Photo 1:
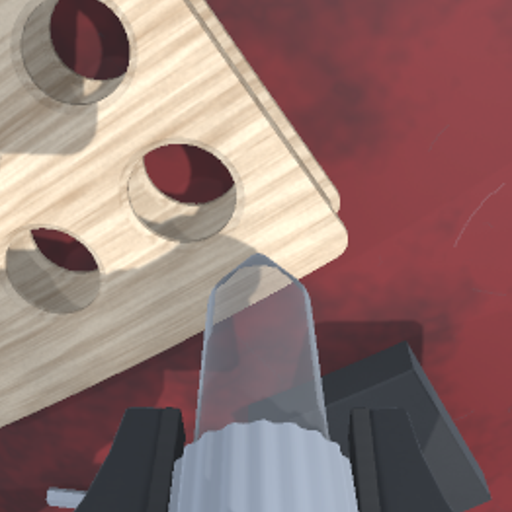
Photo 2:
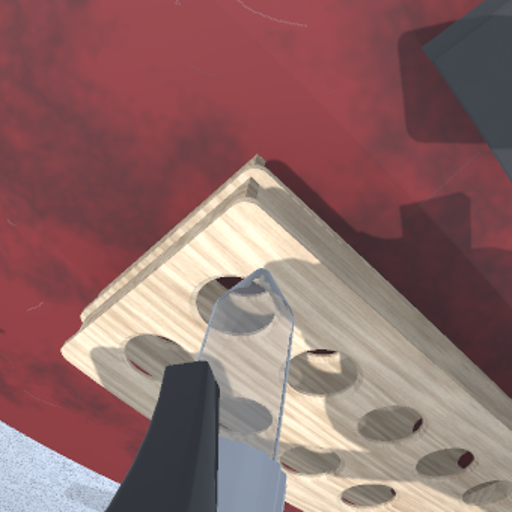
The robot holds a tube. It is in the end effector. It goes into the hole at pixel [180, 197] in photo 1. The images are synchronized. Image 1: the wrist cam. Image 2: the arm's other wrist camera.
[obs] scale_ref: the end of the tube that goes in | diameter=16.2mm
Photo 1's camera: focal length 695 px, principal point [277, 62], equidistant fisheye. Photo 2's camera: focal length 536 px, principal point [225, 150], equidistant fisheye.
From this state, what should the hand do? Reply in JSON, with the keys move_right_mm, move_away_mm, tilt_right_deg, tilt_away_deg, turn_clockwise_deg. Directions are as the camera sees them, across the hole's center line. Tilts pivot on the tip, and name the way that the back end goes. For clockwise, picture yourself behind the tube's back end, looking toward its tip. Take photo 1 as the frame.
{"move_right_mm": -15.2, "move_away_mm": -7.9, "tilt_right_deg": -1, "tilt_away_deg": 0, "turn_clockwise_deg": 0}
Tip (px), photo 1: [258, 263]
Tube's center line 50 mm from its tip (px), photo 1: [262, 475]
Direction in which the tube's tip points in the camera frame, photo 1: [-0.03, -0.24, 0.97]
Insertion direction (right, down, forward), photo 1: [-0.01, -0.24, 0.97]
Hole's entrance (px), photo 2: [234, 310]
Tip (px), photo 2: [262, 275]
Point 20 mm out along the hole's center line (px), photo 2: [219, 370]
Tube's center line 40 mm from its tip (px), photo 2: [231, 419]
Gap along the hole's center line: 5.1 mm
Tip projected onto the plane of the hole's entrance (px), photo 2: [264, 262]
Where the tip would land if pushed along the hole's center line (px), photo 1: [259, 249]

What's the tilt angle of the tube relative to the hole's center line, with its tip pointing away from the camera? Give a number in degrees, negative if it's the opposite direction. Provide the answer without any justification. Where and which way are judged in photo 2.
+1

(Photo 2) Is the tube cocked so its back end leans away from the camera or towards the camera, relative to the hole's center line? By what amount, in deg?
Towards, 1 deg

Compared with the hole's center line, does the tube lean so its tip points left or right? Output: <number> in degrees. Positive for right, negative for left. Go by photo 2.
+1

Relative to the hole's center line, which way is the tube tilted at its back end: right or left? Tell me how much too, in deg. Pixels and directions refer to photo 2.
Left, 1 deg
